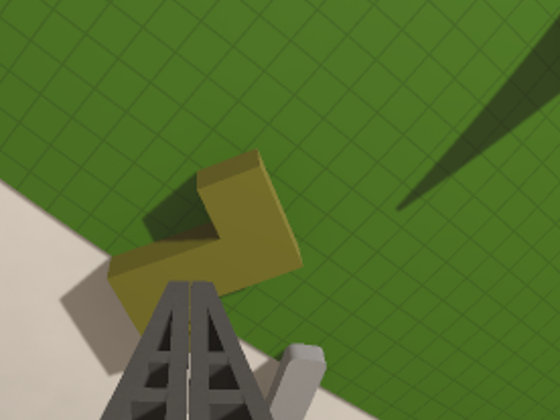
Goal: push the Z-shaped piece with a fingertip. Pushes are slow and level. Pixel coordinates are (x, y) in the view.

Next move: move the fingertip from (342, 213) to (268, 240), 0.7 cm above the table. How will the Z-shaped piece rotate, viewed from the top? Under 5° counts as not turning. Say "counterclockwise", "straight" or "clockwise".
straight
